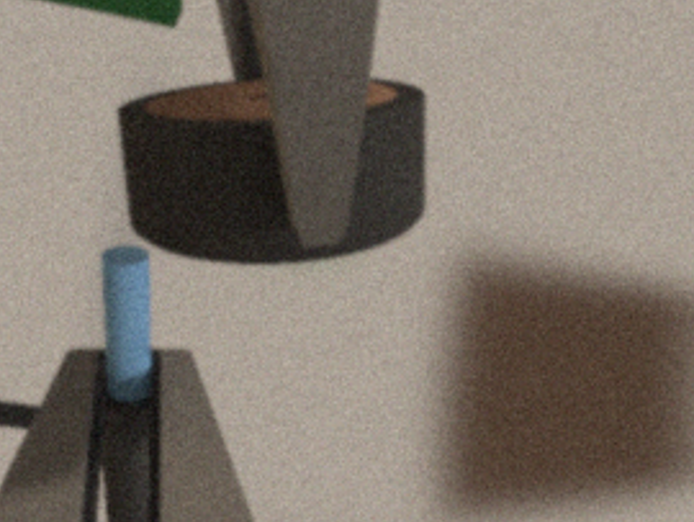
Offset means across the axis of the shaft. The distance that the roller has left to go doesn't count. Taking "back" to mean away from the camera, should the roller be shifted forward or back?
back

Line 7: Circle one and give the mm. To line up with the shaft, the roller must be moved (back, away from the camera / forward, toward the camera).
Back, away from the camera, 9 mm

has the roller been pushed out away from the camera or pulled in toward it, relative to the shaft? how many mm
pulled in toward the camera, 9 mm

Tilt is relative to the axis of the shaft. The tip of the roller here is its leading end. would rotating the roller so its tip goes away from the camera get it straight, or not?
yes

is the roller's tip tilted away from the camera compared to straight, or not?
no

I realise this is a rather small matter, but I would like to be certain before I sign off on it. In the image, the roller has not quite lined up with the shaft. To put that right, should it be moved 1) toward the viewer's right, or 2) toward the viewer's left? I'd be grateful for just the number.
2

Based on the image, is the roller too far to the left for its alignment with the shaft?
No

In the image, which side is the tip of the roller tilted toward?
Right

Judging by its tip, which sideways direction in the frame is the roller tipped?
Right
